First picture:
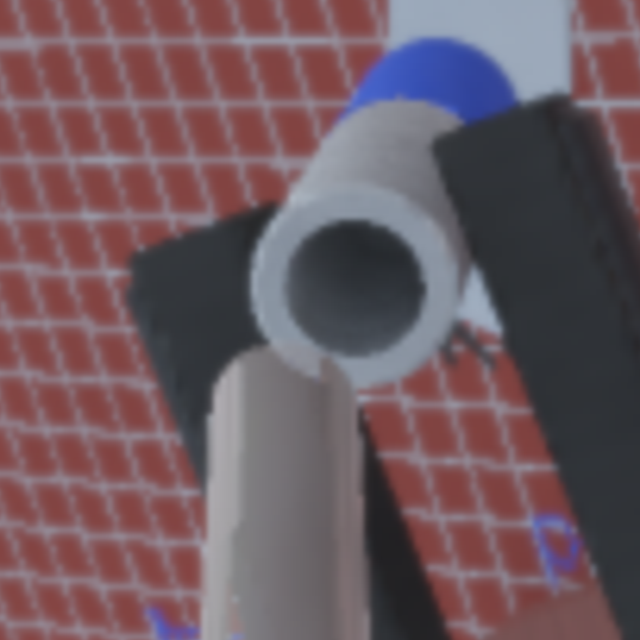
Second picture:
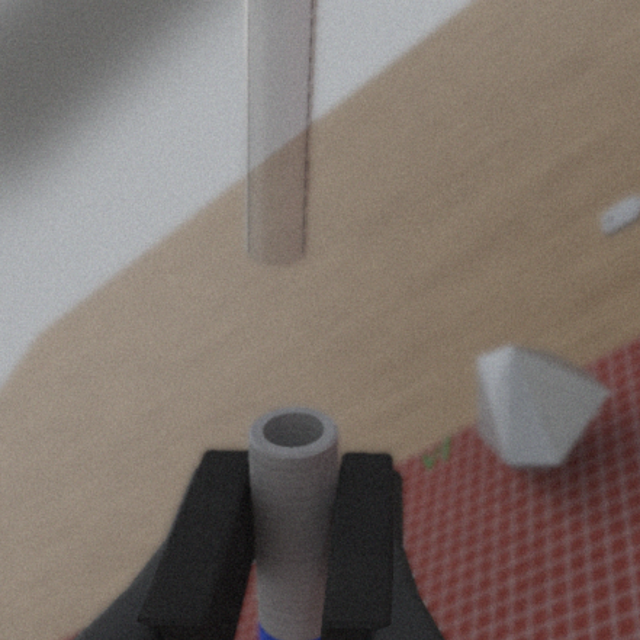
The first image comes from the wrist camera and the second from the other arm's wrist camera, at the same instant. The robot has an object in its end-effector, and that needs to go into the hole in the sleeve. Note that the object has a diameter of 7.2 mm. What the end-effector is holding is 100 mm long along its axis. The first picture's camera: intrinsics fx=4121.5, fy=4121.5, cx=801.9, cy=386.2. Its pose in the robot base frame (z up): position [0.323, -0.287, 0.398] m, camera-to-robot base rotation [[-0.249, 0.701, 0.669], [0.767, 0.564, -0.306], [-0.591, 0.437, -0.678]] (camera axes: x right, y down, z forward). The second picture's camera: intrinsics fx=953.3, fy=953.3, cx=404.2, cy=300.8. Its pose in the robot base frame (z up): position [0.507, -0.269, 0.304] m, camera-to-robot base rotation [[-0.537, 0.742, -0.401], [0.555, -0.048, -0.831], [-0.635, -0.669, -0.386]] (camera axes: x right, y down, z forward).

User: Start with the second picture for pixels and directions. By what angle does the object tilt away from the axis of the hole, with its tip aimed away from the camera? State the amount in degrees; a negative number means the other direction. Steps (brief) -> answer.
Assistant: If it were straight, the object would be seen about 66° from end-on
It's seen about 58° from end-on
Its rear end leans 66 - 58 = 8° nearer to the camera, so its tip points further from the camera
So: 8

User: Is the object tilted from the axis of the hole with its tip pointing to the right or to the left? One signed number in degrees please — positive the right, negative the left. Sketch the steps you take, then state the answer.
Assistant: Tip at [275, 250]
20 mm back along its center line: [279, 85]
If it were straight, that would be at [269, 76]
The difference has a component of 9.6 px to the right
At about 9.65 px/mm, that's 9.6 / 9.65 = 1.0 mm
Its rear end leans asin(1.0 / 20) = 3° that way, so its tip points to the left
So: -3

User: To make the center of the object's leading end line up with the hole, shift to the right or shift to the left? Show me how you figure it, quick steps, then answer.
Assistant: Tip at [275, 250], hole at [293, 429]
Gap along the axis ≈ 25.1 mm
Pushed straight in, it lands at [282, 432]
Its miss has a component of 10.8 px to the left
Scale that way ≈ 7.92 px/mm
Offset = 10.8 / 7.92 = 1.4 mm
So: Right

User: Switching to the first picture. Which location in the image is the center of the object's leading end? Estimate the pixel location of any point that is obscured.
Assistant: [285, 410]

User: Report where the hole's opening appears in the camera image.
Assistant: [354, 288]

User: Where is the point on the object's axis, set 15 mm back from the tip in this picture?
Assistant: [285, 517]

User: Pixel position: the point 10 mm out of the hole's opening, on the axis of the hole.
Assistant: [336, 326]

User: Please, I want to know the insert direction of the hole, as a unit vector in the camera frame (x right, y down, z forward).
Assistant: [-0.01, -0.22, 0.97]

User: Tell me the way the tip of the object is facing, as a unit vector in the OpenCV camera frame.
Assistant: [-0.12, -0.32, 0.94]

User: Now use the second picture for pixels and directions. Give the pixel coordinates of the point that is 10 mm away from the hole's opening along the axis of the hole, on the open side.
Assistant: [291, 361]

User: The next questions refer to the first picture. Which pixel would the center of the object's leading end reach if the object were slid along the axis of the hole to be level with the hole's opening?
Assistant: [337, 307]

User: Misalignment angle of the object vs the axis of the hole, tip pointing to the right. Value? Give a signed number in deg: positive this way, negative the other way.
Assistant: -6

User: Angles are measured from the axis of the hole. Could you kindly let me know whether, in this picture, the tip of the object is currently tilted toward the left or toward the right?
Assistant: The tip is tilted toward the left.

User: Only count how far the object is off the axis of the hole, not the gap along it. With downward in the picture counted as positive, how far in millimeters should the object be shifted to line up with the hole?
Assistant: -1.1 mm

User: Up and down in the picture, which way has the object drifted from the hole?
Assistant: Down
